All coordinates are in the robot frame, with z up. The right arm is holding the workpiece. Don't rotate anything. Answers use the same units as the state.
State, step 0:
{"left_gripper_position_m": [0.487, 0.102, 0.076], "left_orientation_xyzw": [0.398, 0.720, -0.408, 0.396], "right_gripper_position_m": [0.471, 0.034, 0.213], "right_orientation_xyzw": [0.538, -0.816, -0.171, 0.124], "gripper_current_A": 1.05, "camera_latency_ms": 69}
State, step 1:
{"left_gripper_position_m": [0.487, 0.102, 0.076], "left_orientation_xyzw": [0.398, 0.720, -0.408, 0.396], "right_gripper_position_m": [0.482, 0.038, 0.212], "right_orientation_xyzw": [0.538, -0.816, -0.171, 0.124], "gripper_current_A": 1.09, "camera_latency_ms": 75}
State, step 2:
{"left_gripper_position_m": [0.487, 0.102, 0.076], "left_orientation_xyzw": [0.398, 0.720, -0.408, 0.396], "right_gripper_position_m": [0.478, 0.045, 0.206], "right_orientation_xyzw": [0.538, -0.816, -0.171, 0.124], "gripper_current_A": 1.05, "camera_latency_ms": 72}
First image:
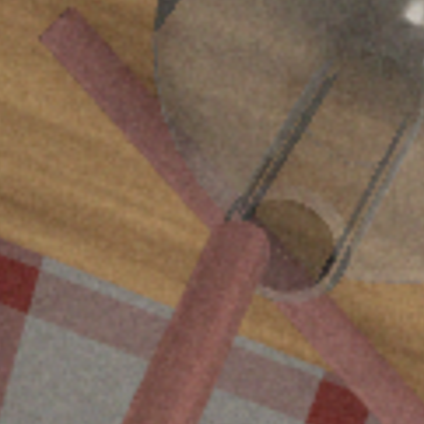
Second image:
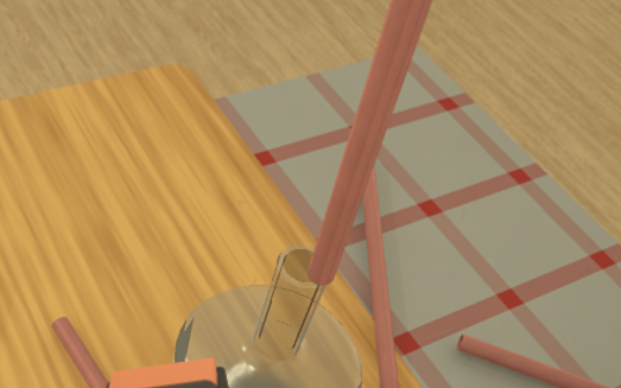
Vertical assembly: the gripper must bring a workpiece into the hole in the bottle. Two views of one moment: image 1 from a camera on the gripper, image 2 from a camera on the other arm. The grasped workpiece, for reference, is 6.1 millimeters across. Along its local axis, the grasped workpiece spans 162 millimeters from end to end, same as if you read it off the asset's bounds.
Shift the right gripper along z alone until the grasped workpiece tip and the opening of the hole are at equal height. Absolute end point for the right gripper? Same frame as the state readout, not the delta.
[0.478, 0.045, 0.206]
